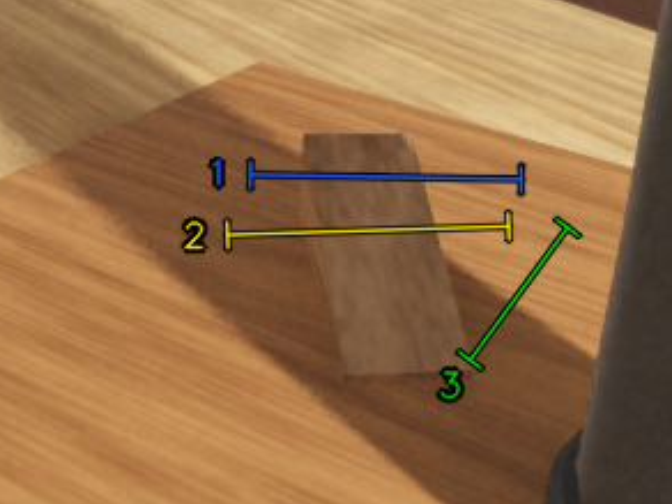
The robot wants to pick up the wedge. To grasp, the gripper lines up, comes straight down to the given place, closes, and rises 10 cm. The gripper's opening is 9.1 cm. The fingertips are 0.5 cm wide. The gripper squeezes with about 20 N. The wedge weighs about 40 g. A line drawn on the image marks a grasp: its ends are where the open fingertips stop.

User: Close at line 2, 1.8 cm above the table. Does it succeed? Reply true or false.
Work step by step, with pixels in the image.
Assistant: Open fingertips: (227, 234) and (508, 226)
Way in: clear.
The fingers overlap it by 0.4 cm from their tips.
Width at the pads: 3.6 cm
Once gripped, the pads press on it head-on.
Weight: about 40 g
Center of mass: (371, 239), 0.5 cm horizontally from the middle of where it's gripped
The pads can hold that.
Answer: true
